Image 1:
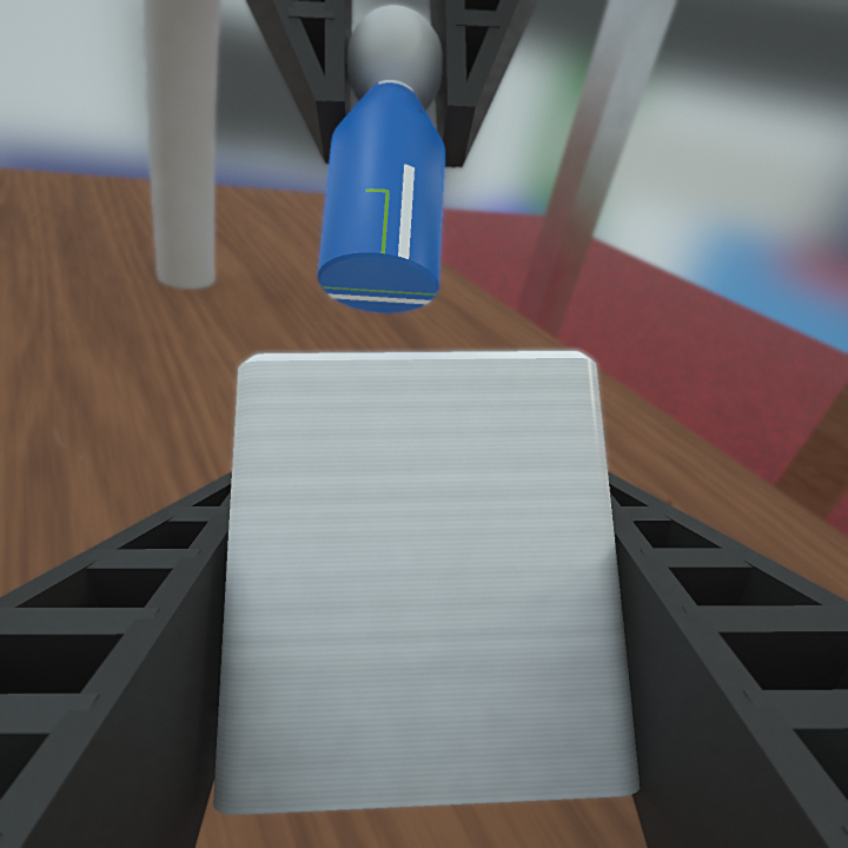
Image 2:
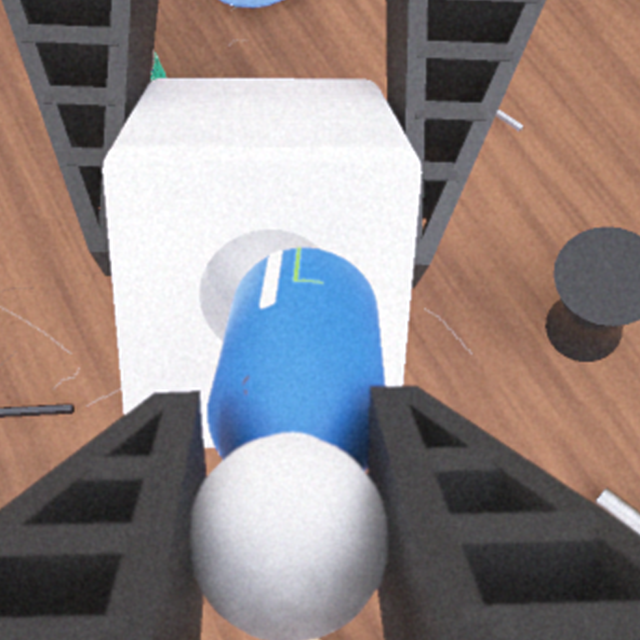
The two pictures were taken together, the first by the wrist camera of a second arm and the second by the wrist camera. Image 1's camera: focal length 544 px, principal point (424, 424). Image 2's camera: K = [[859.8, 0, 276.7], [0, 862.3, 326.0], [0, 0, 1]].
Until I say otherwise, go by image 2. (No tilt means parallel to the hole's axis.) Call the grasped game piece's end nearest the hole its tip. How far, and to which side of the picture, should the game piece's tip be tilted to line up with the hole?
4° to the left
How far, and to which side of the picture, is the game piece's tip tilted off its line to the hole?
4° to the right
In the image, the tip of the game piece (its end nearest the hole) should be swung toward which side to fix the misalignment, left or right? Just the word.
left
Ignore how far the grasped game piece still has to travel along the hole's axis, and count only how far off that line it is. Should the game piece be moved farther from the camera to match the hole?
Yes
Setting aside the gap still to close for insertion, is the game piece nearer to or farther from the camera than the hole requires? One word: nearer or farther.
nearer
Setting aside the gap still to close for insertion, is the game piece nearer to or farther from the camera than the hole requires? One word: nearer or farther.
nearer
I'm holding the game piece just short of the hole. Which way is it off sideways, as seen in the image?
Right.
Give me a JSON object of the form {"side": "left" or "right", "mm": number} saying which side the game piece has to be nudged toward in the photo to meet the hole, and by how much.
{"side": "left", "mm": 5.0}
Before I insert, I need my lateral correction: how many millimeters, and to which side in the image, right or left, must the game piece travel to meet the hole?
5.0 mm, left
